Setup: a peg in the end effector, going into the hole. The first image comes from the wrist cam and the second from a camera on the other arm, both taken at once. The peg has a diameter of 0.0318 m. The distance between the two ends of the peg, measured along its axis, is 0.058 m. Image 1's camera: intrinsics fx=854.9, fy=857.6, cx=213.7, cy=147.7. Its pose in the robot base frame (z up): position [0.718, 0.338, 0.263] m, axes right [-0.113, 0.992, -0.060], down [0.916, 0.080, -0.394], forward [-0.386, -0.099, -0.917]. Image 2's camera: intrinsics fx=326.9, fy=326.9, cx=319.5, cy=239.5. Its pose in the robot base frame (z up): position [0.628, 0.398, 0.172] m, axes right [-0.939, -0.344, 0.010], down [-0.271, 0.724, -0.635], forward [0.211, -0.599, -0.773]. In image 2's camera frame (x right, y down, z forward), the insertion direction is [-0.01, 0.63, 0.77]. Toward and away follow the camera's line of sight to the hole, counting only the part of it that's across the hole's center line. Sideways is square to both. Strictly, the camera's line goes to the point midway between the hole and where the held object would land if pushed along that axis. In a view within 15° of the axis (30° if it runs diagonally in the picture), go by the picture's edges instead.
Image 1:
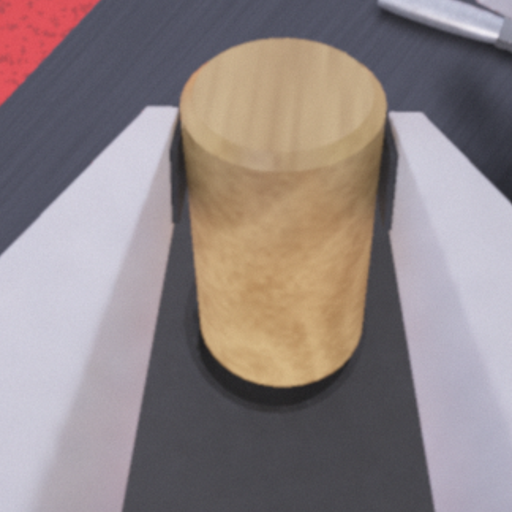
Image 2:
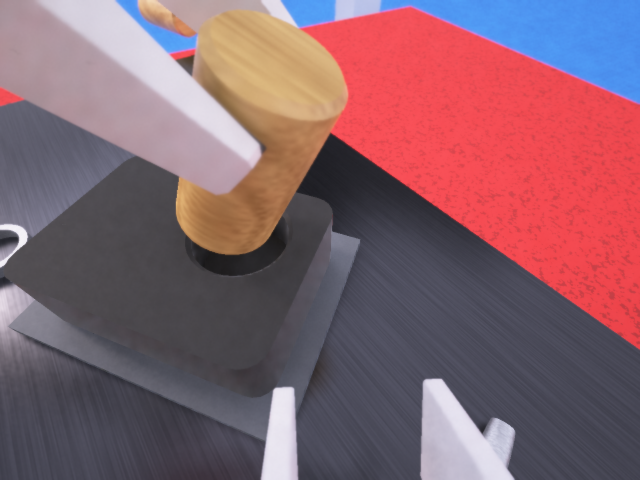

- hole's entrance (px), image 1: (274, 318)
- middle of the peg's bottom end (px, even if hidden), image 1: (280, 321)
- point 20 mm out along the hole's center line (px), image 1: (275, 296)
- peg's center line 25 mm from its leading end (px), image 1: (281, 237)
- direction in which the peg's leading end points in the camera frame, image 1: [0.05, 0.74, 0.67]
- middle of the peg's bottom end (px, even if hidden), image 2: (226, 215)
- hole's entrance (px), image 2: (239, 232)
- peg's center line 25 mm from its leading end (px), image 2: (243, 166)
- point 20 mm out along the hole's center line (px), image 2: (228, 190)
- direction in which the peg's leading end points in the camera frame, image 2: [-0.41, 0.49, 0.77]
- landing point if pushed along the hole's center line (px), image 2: (232, 233)
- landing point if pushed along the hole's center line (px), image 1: (280, 330)
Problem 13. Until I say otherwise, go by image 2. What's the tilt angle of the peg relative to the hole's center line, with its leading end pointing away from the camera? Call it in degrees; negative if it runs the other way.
14.9
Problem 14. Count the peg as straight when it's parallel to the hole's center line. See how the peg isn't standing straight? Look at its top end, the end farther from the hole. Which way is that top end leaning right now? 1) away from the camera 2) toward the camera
2
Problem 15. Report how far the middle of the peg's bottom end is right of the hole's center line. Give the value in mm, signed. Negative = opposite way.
-2.7
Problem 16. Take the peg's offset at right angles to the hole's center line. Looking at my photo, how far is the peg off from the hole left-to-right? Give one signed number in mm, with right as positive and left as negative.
-2.7 mm
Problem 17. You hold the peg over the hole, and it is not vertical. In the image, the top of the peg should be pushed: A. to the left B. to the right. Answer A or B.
A
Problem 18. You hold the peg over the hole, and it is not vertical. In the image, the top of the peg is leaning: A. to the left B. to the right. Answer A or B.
B
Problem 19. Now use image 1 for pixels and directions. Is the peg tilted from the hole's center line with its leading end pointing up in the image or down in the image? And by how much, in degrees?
24.6 deg down
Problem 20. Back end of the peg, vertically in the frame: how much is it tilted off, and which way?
24.6°, up
